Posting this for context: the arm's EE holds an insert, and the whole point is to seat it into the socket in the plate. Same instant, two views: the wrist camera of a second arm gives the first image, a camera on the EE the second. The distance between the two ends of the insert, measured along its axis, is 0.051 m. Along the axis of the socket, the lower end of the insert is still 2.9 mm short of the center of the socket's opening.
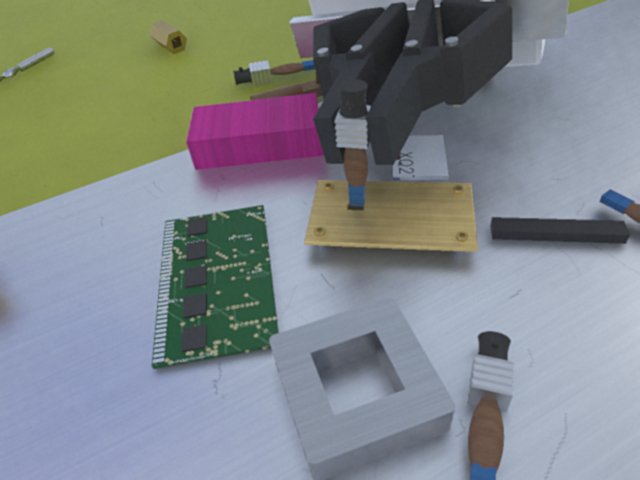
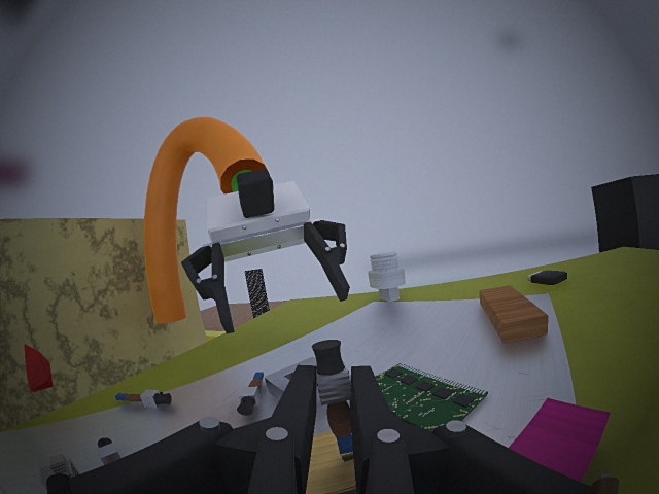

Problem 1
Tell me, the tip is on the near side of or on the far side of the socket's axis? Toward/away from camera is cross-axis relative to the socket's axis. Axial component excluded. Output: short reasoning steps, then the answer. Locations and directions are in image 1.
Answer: Image 1: tip at (357,203), socket at (355,206)
Image 2: tip at (346,450), socket at (350,456)
Let g be the gap along the axis, d the offset away from image 1's camera, and s the offset to the right in image 1
s ≈ 0.8 mm
In image 1 it looks 1.3 mm out along the axis: 0.75 g + 0.66 d = 1.3
In image 2 it looks 2.8 mm out along the axis: 0.69 g - 0.7 d - 0.2 s = 2.8
Solving: g = 2.9 mm, d = -1.3 mm
Answer: near side
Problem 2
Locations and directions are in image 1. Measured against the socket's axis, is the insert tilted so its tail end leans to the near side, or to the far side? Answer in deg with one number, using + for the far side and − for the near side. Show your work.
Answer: Tip at (357,203)
50 mm back along its center line: (352,88)
If it were straight, that would be at (352,88)
The difference has a component of 0.0 px to the near side
At about 1.51 px/mm, that's 0.0 / 1.51 = 0.0 mm
Its tail end leans asin(0.0 / 50) = 0° that way
Answer: 0
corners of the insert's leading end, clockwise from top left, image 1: (350,199), (365,201), (363,206), (349,205)
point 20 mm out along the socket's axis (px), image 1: (353,166)
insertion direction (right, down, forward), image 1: [0.08, 0.71, 0.70]
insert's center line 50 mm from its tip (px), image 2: (326,346)
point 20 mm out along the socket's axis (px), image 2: (343,422)
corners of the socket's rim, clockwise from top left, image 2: (341,455), (356,451), (359,457), (343,461)
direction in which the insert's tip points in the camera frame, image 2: [0.16, 0.99, 0.00]
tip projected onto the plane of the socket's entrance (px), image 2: (347,455)
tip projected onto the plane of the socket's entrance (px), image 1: (357,208)
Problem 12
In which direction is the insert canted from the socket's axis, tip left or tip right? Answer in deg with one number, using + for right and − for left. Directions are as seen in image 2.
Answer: 0
